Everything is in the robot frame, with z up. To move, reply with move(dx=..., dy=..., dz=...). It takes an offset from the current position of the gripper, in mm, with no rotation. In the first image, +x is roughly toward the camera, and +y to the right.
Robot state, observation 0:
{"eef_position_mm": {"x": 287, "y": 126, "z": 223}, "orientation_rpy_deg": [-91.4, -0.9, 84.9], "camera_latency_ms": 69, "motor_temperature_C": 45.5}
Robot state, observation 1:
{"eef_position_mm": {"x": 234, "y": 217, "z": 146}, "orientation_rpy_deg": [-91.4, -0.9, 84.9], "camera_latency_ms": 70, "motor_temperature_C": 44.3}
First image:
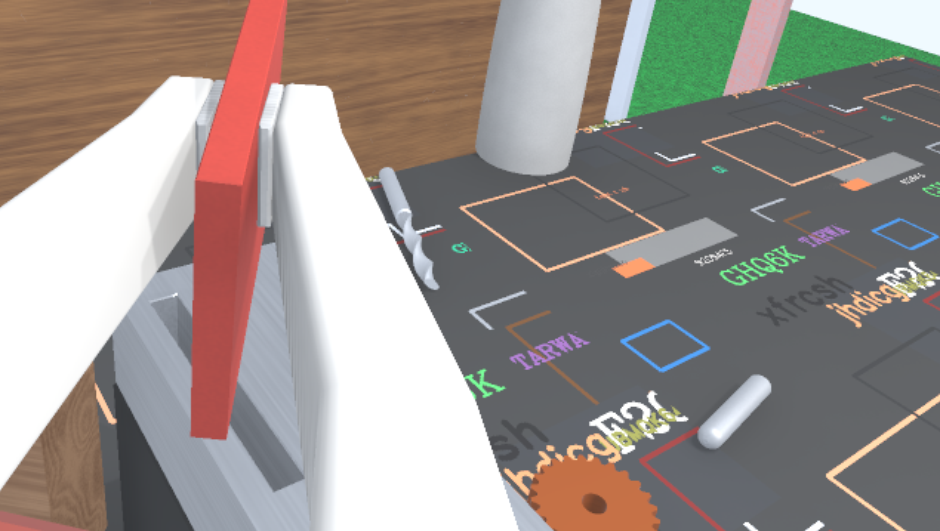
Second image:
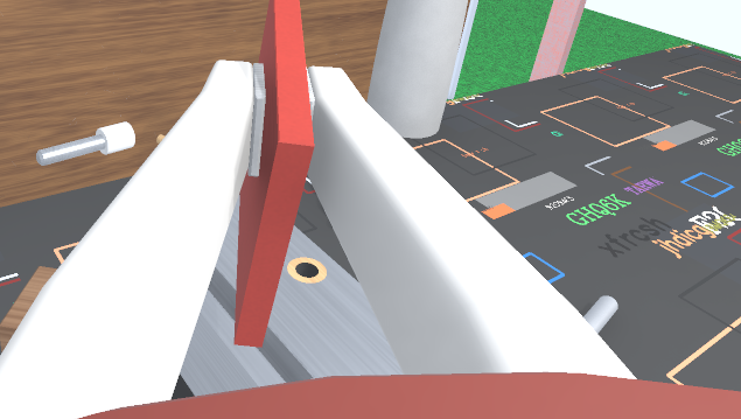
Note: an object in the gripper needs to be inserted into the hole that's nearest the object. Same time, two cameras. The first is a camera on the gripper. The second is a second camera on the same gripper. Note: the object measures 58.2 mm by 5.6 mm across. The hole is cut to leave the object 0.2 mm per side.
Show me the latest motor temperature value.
44.3 C
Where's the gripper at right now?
{"x": 234, "y": 217, "z": 146}
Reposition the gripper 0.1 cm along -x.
move(dx=-1, dy=0, dz=0)
